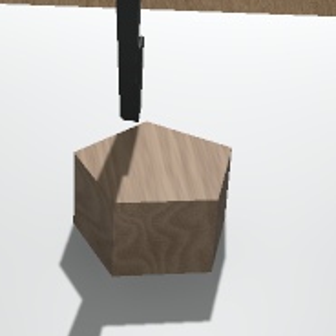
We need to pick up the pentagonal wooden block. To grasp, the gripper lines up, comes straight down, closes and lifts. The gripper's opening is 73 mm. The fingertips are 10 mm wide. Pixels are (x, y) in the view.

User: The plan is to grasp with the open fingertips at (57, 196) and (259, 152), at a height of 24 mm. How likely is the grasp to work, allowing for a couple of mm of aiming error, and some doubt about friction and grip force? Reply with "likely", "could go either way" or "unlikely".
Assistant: likely
